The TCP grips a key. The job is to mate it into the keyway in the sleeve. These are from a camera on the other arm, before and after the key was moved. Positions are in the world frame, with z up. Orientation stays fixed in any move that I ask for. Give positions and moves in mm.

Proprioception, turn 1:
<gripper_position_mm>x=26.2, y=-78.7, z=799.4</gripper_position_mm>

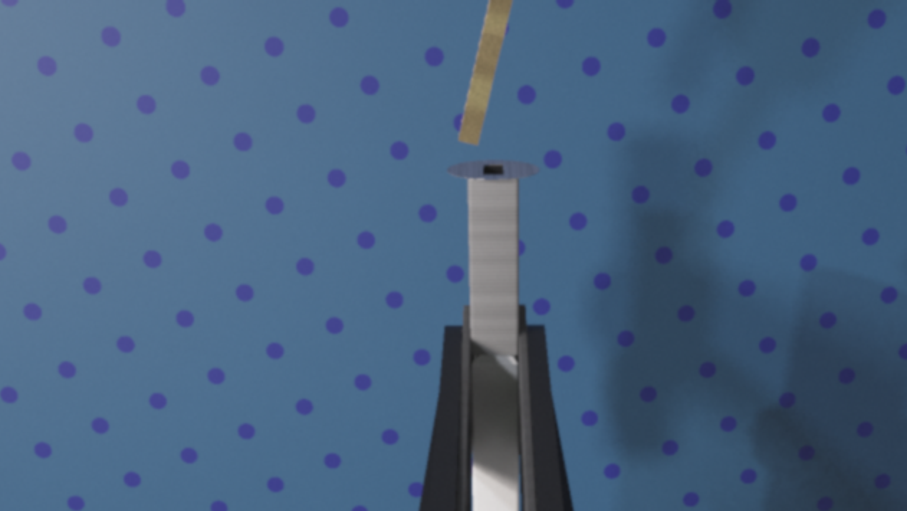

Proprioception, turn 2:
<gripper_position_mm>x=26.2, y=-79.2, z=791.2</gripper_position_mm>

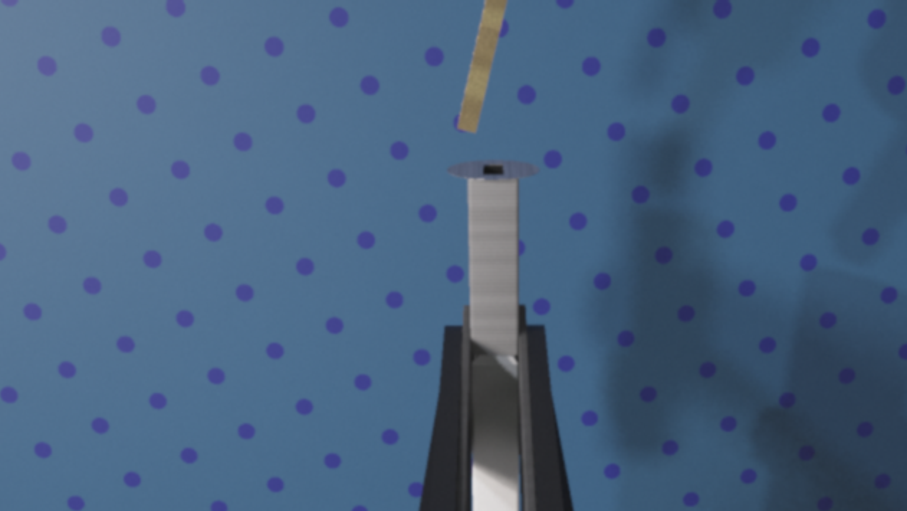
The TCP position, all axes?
x=26.2, y=-79.2, z=791.2
